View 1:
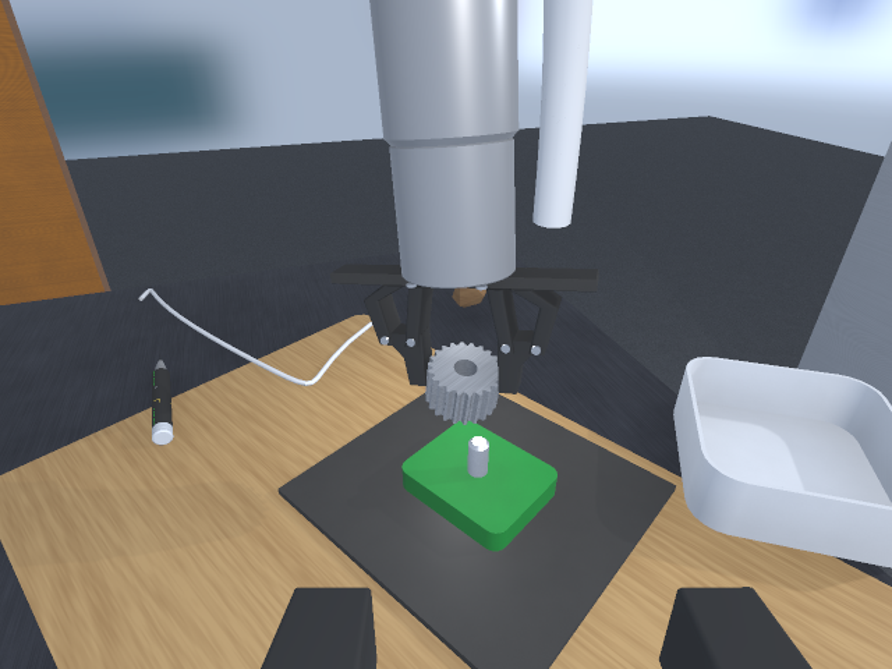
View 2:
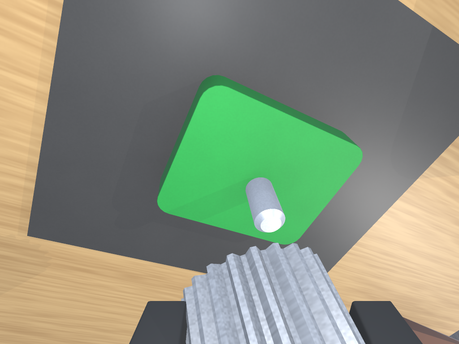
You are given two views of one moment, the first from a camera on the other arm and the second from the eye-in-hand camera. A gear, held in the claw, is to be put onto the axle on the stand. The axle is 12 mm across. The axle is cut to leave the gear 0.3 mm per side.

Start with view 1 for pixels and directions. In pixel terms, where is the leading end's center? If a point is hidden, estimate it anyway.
(461, 396)

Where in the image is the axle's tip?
(478, 441)

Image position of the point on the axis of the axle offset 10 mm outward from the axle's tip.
(479, 427)

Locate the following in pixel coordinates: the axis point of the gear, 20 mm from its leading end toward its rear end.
(465, 371)

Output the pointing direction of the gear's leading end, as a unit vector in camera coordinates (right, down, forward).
[-0.09, 0.74, 0.66]

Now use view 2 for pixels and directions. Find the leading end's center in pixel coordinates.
(252, 285)

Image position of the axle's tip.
(271, 224)

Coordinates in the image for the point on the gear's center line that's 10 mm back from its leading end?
(264, 323)

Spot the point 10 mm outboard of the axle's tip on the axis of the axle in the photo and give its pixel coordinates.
(277, 245)

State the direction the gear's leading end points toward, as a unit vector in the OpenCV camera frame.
[-0.24, -0.65, 0.72]

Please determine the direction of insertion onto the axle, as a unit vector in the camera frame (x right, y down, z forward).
[-0.11, -0.54, 0.83]

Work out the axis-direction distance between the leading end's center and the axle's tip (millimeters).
27 mm

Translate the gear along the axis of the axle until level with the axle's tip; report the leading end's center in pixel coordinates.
(239, 220)

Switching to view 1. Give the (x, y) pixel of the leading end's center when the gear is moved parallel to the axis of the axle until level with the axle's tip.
(460, 433)

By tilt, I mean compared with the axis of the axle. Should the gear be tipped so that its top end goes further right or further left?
left

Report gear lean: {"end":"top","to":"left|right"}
{"end":"top","to":"right"}

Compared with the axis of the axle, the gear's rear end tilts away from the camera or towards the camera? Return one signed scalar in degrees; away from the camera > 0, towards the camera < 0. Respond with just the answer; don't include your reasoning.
-10

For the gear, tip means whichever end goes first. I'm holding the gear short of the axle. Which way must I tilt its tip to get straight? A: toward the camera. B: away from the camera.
A

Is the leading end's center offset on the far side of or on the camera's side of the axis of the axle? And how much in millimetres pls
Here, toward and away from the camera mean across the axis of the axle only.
far side, 6 mm

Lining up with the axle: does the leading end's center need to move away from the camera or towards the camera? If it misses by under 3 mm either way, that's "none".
towards

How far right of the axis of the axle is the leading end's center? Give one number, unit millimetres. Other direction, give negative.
-11

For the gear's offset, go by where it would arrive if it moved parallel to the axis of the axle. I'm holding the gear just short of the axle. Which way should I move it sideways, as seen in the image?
Right.

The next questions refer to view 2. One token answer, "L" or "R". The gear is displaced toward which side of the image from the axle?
L
